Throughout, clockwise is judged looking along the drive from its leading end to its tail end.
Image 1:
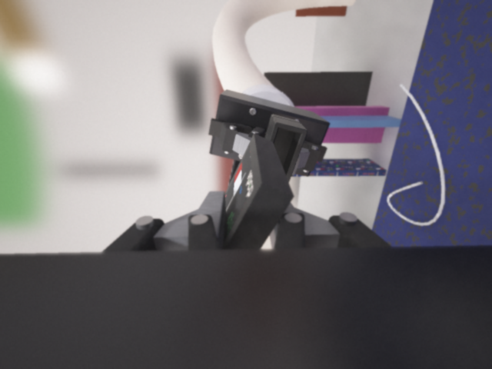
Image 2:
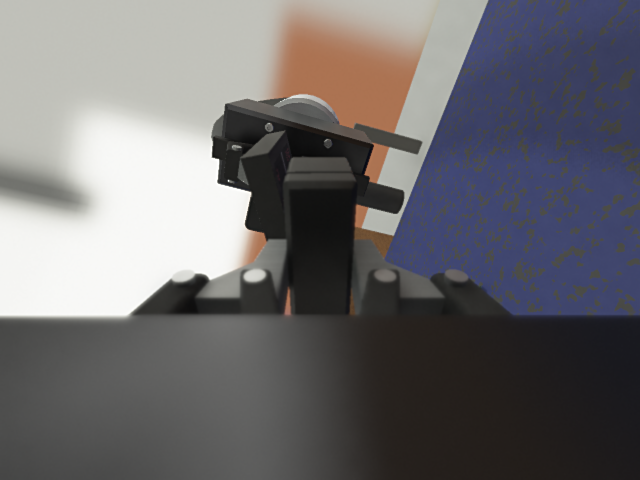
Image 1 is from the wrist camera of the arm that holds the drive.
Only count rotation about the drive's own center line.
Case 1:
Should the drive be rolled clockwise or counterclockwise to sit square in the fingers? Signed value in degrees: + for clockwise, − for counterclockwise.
26

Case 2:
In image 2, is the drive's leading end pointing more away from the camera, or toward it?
toward

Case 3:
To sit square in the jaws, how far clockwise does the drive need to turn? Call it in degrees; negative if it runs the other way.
26
